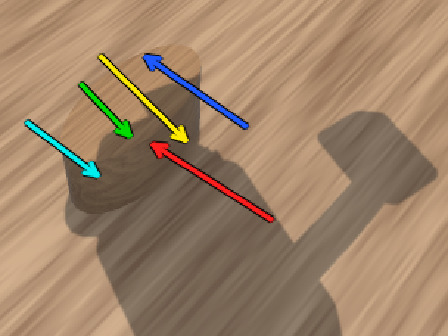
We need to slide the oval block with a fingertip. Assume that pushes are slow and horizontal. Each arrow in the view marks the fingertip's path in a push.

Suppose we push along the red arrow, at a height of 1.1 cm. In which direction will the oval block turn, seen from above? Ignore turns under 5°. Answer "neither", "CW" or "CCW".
neither
